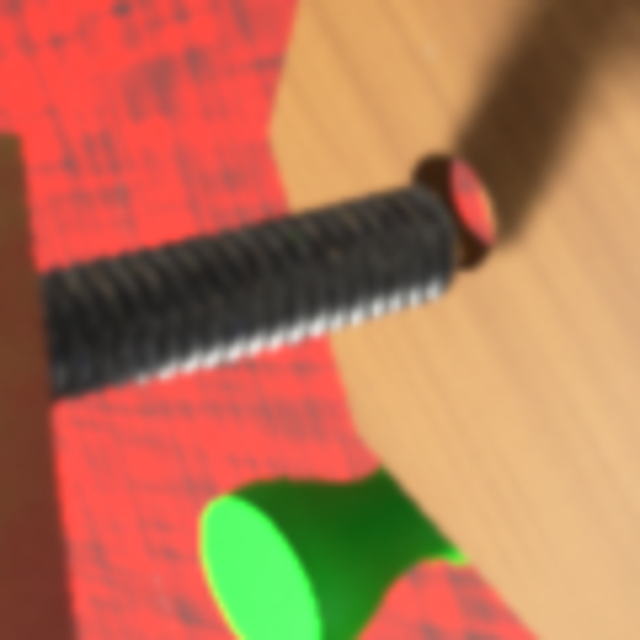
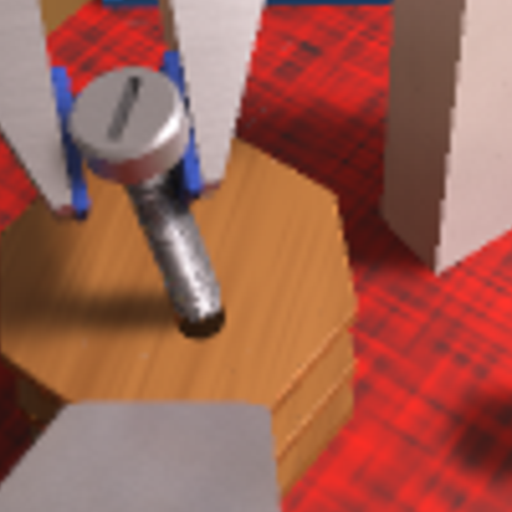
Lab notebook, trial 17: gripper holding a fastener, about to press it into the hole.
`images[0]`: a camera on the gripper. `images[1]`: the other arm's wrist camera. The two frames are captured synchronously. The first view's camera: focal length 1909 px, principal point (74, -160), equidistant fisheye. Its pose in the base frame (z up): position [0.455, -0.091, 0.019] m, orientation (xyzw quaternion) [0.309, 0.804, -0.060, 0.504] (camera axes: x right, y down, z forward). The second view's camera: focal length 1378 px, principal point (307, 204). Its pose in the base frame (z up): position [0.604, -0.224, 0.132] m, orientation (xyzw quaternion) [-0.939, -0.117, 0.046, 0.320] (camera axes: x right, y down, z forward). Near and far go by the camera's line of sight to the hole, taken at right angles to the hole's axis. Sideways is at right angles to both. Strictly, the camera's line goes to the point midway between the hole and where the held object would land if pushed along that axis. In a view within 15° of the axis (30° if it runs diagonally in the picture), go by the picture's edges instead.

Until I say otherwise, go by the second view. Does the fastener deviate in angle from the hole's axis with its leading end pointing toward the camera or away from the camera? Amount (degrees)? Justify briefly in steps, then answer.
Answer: Leading end at (197, 299)
50 mm back along its center line: (125, 114)
If it were straight, that would be at (169, 89)
The difference has a component of 17.1 px toward the camera
At about 5.63 px/mm, that's 17.1 / 5.63 = 3.0 mm
Its tail end leans asin(3.0 / 50) = 3° that way, so its leading end points away from the camera
Final answer: away, 3°
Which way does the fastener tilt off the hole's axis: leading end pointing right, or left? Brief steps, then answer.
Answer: Leading end at (197, 299)
50 mm back along its center line: (125, 114)
If it were straight, that would be at (169, 89)
The difference has a component of 46.8 px left
At about 7.65 px/mm, that's 46.8 / 7.65 = 6.1 mm
Its tail end leans asin(6.1 / 50) = 7° that way, so its leading end points right
Final answer: right
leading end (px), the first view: (423, 241)
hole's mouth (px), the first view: (450, 212)
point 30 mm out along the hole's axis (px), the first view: (59, 374)
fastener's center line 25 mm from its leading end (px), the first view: (88, 326)
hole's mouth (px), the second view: (200, 318)
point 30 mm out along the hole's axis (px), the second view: (185, 205)
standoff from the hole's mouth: 3.5 mm
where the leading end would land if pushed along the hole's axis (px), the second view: (199, 311)
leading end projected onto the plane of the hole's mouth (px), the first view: (463, 224)
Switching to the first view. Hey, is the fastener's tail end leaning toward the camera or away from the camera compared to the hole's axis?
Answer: toward
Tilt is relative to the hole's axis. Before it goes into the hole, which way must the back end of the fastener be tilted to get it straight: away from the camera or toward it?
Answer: The back end must be tilted 4° away from the camera.
